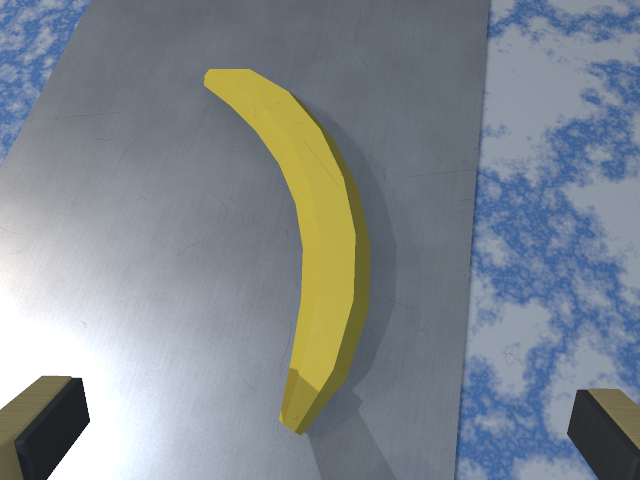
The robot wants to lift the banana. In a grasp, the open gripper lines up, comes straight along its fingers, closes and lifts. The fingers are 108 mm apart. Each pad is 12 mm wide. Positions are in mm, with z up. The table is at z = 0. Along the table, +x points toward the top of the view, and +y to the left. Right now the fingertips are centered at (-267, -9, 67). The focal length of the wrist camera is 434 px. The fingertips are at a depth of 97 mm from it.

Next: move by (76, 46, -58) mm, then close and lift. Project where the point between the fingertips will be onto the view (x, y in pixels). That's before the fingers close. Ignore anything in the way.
(213, 210)

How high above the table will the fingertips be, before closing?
9 mm

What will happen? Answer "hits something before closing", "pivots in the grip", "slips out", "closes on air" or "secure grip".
hits something before closing
